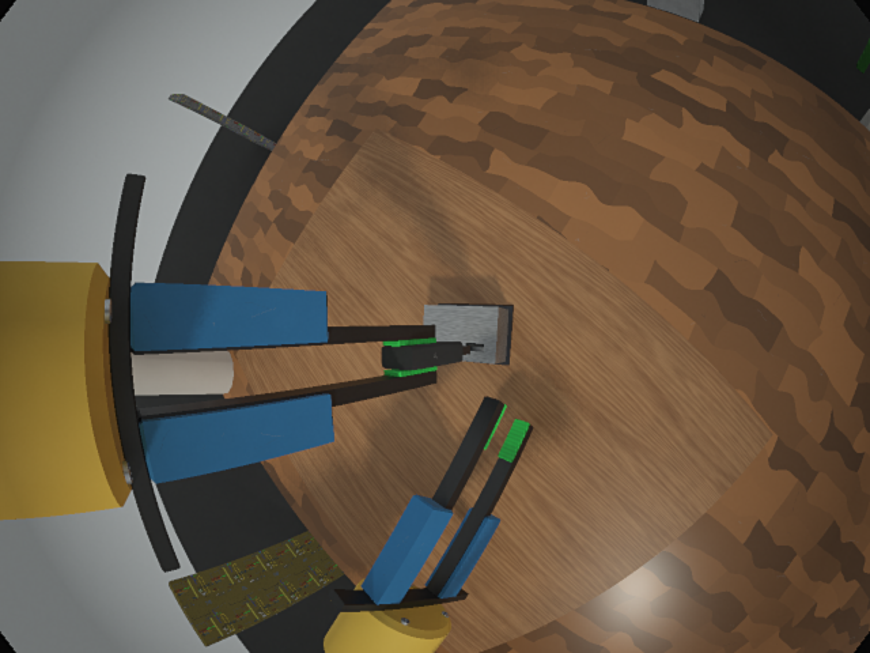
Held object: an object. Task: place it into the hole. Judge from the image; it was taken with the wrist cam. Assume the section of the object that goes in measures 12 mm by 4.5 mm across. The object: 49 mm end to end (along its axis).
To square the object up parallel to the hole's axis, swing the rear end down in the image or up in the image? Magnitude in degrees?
Up, 1°
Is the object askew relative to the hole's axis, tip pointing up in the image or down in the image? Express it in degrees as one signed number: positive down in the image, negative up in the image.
-1
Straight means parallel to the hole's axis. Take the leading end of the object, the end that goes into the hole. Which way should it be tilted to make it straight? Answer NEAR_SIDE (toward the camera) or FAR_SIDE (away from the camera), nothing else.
FAR_SIDE
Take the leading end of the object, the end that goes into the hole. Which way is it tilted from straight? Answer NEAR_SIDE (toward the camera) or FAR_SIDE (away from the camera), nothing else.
NEAR_SIDE
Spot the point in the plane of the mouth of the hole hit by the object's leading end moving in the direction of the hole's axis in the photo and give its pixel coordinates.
(482, 347)
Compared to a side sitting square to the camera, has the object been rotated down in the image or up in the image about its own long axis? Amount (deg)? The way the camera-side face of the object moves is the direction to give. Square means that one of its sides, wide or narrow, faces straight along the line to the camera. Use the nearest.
Down, 7°
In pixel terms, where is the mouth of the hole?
(474, 347)
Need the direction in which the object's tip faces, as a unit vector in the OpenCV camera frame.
[0.61, -0.01, 0.80]
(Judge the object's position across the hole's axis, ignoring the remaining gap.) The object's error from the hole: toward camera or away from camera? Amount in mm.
Toward camera, 4.9 mm.
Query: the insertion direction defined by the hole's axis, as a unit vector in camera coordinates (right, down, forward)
[0.46, 0.03, 0.89]
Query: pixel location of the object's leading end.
(460, 349)
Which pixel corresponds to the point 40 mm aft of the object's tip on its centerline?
(410, 356)
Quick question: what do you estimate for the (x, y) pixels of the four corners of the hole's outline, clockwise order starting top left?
(465, 342), (484, 343), (483, 352), (465, 350)
